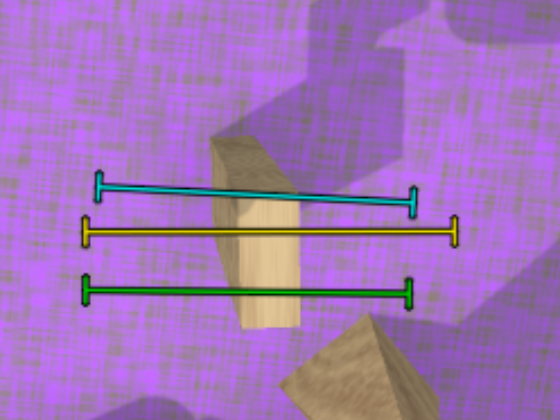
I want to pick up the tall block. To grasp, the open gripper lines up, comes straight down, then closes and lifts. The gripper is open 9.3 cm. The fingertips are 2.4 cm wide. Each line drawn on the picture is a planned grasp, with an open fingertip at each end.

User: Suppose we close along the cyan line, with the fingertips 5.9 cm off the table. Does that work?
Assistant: Yes
